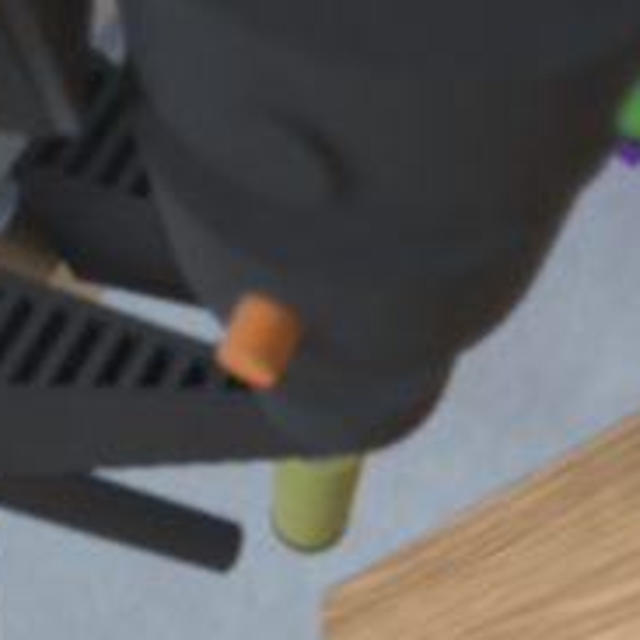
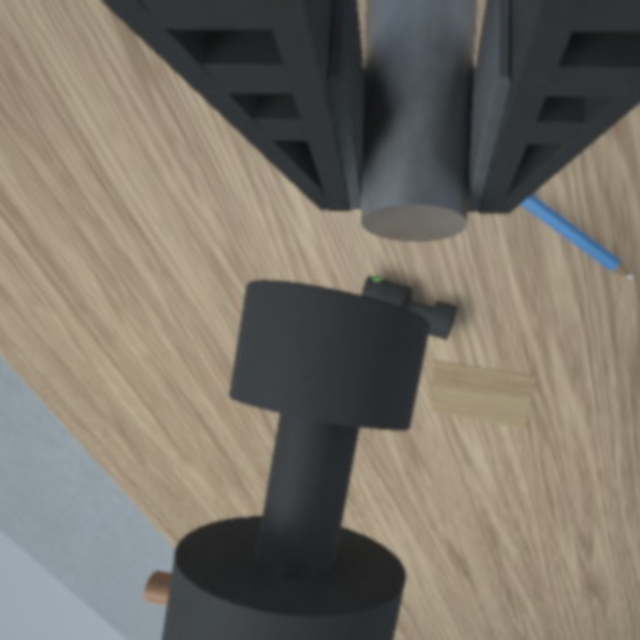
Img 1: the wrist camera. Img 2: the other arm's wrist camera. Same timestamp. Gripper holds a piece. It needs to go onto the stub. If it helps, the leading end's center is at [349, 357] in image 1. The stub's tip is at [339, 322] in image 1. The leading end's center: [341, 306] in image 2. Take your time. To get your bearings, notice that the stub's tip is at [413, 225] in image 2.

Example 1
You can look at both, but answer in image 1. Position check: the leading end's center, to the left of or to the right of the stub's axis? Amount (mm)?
right, 2.0 mm
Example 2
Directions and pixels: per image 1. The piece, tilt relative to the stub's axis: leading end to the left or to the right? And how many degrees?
right, 3°
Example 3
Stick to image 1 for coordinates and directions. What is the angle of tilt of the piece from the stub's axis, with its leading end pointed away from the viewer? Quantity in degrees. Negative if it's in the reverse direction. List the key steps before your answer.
If it were straight, the piece would be seen about 30° from end-on
It's seen about 22° from end-on
Its tail end leans 30 - 22 = 8° toward the viewer, so its leading end points away from the viewer
Final answer: 8
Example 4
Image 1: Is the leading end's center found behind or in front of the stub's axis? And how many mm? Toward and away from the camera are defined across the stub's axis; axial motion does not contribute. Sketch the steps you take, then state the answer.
Image 1: leading end at [349, 357], stub at [339, 322]
Image 2: leading end at [341, 306], stub at [413, 225]
Let g be the gap along the axis, d the offset away from image 1's camera, and s the offset to the right in image 1
s ≈ 2.0 mm
In image 1 it looks -3.9 mm out along the axis: 0.53 g + 0.85 d - 0.01 s = -3.9
In image 2 it looks 10.2 mm out along the axis: 0.95 g - 0.09 d + 0.31 s = 10.2
Solving: g = 9.1 mm, d = -10.2 mm
Final answer: in front, 10.2 mm
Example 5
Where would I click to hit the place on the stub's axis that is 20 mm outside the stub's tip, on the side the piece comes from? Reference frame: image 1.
[353, 226]
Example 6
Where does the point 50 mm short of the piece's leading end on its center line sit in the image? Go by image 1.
[369, 74]
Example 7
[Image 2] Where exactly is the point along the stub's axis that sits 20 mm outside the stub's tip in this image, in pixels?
[407, 388]
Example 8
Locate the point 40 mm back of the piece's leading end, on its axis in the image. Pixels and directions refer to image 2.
[292, 582]
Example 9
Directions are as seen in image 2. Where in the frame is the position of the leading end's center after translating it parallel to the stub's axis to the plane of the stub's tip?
[342, 236]
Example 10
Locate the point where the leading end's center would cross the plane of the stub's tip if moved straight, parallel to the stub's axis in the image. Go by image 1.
[342, 393]
